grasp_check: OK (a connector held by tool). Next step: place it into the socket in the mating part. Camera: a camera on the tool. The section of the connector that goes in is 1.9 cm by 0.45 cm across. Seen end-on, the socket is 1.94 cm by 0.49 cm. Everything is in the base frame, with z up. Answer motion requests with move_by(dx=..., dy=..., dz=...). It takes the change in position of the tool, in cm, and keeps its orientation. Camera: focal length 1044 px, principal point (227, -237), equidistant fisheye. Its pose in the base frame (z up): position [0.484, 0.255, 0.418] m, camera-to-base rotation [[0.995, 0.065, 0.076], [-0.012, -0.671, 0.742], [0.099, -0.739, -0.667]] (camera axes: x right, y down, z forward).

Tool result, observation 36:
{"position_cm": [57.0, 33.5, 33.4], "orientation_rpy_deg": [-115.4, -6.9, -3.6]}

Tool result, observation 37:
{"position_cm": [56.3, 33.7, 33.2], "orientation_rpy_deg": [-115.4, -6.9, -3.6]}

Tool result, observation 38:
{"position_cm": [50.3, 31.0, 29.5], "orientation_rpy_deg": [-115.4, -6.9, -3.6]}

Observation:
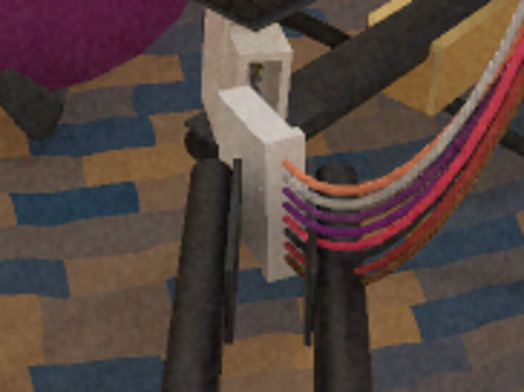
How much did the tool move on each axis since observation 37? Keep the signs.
[-6.0, -2.7, -3.7]
